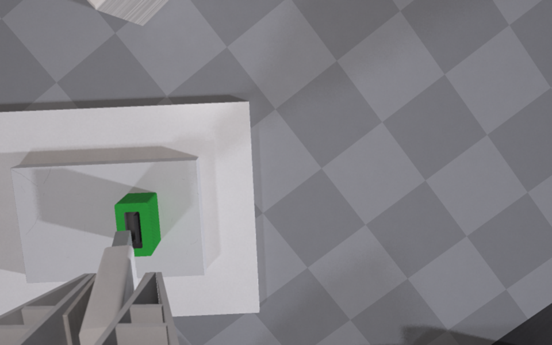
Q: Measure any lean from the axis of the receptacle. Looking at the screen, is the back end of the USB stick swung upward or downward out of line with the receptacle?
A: downward
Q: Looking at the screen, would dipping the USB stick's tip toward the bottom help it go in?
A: Yes
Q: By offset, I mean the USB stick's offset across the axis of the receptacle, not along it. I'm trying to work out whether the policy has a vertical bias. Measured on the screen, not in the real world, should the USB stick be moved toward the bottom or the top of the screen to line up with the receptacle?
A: Top
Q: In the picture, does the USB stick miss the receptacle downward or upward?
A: It misses downward in the picture.
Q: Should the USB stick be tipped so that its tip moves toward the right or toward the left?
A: Its tip should move toward the right.
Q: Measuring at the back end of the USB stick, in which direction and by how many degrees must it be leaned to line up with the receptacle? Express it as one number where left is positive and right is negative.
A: +9°
